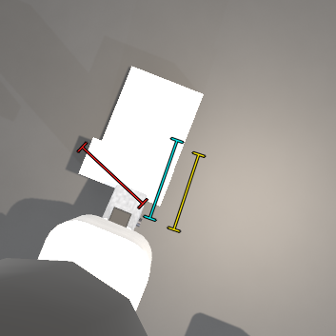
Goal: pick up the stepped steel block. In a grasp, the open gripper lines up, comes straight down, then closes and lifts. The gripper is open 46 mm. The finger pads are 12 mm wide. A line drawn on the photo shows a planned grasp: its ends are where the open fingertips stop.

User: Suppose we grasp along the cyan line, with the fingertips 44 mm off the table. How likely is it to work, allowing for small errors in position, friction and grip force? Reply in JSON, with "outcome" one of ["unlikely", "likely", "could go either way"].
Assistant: {"outcome": "likely"}
